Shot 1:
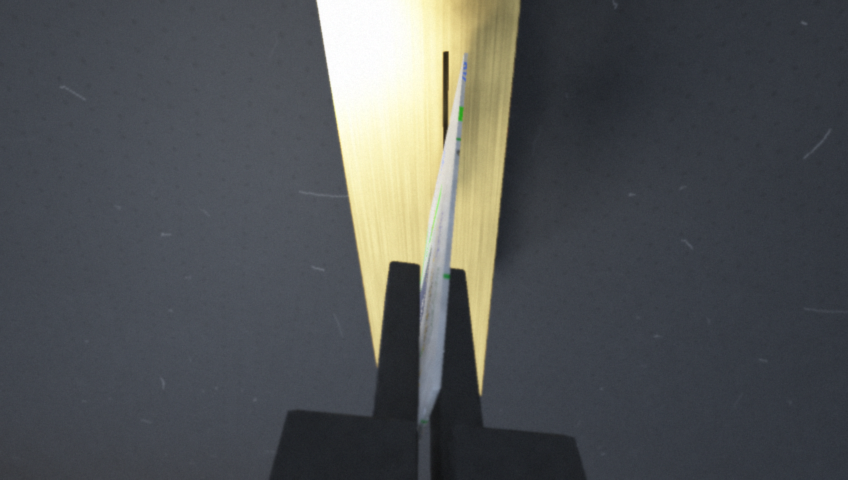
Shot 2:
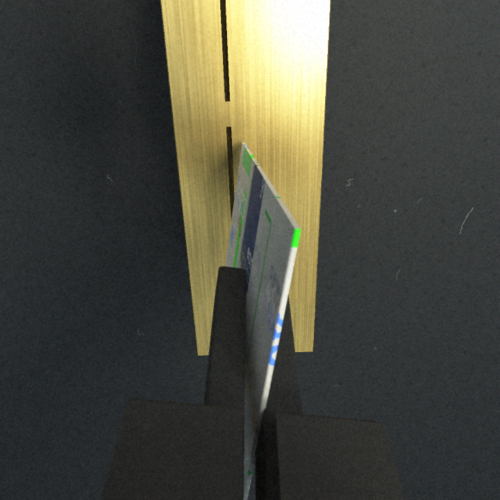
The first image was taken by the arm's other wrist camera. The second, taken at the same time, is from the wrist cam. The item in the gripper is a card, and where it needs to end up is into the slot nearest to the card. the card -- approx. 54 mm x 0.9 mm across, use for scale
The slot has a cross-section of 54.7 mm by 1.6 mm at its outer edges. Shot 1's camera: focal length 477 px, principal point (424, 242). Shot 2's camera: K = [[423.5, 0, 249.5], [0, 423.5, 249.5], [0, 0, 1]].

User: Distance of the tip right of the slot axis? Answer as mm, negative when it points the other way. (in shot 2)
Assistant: 0.2

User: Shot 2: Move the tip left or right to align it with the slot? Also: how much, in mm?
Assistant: Left, 0.2 mm

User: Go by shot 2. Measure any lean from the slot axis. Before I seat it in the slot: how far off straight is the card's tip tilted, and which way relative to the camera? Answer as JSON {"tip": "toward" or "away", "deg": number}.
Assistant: {"tip": "away", "deg": 5}

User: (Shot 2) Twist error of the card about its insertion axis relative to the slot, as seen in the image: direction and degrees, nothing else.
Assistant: clockwise 10°

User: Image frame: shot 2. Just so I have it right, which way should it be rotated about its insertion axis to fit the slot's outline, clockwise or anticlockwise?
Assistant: Anticlockwise

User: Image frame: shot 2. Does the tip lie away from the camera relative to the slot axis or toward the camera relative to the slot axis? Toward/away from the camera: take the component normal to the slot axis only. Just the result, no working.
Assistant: Away
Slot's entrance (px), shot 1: (445, 145)
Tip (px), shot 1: (446, 144)
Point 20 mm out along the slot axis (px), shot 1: (446, 184)
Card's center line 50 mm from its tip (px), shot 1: (429, 285)
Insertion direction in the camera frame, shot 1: [0.02, -0.67, 0.74]
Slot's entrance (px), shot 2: (232, 206)
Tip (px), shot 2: (232, 222)
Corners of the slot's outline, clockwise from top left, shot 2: (226, 129), (231, 129), (237, 272), (233, 272)
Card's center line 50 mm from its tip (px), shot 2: (245, 287)
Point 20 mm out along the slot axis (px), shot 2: (231, 229)
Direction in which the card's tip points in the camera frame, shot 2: [-0.10, -0.37, 0.92]
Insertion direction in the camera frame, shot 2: [-0.02, -0.45, 0.90]
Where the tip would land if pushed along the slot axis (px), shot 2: (232, 215)
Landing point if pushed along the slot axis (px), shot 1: (445, 134)

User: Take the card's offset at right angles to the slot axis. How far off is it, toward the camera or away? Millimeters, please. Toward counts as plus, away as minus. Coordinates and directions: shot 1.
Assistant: +3.5 mm

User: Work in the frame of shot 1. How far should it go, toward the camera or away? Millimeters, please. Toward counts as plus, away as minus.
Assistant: -3.5 mm

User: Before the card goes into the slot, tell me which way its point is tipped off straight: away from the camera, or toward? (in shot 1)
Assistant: Toward

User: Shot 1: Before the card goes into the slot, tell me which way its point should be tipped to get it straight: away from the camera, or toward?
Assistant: Away
